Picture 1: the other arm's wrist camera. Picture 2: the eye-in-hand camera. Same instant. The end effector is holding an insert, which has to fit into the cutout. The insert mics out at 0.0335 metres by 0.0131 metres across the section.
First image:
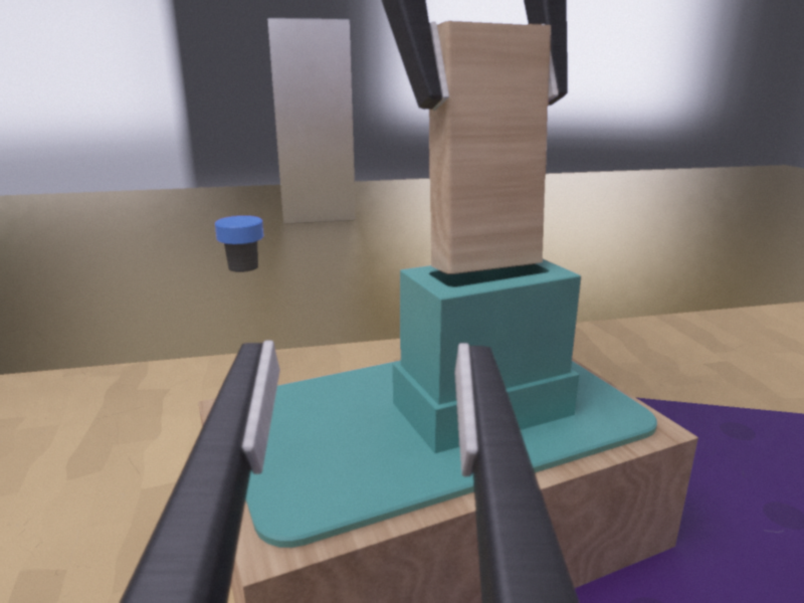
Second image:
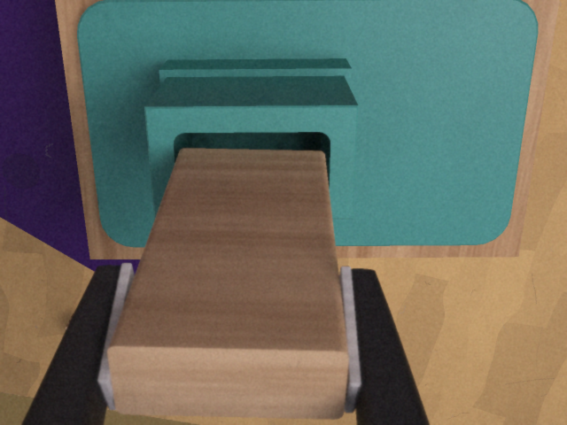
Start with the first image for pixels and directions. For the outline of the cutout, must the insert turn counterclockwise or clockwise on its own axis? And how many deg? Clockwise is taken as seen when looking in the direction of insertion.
1 degree counterclockwise
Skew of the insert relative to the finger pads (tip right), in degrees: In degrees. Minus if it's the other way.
-1
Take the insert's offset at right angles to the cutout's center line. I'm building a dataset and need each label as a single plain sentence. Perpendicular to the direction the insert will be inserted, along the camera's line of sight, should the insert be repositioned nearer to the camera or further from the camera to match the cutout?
It should be repositioned nearer to the camera.
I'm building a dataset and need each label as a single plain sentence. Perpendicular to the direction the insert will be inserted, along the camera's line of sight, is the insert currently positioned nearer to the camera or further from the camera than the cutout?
It is positioned further from the camera.
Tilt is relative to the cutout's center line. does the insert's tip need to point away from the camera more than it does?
yes
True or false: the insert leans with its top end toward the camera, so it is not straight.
False
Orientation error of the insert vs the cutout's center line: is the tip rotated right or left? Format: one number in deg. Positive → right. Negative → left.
+2
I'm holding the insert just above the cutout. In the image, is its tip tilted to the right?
Yes
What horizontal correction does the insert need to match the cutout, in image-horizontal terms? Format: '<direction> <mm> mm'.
right 1 mm
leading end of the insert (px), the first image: (487, 263)
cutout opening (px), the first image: (489, 272)
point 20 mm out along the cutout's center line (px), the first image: (492, 208)
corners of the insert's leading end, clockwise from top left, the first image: (429, 265), (520, 255), (544, 262), (448, 273)
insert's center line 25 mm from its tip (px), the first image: (487, 182)
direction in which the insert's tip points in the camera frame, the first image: [0.03, 0.96, 0.27]
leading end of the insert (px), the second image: (252, 175)
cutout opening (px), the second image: (252, 165)
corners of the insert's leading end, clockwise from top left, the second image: (178, 147), (325, 150), (322, 201), (181, 198)
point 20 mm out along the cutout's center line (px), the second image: (249, 196)
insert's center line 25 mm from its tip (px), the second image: (246, 229)
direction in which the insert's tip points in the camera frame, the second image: [0.02, -0.50, 0.87]
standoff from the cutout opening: 2 mm
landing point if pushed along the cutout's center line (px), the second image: (252, 172)
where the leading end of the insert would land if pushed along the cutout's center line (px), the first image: (486, 270)
